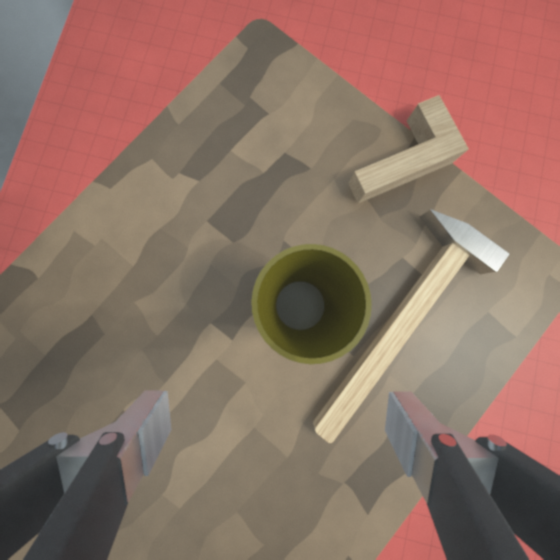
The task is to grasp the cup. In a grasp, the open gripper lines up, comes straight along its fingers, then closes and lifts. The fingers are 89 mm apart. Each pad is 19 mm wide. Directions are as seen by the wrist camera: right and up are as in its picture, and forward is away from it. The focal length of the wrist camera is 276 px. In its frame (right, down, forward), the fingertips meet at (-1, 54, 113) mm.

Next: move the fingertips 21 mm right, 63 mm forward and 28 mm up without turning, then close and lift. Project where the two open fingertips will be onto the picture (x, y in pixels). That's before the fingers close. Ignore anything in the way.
(242, 319) and (382, 320)

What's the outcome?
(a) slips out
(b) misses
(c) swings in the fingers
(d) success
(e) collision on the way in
d
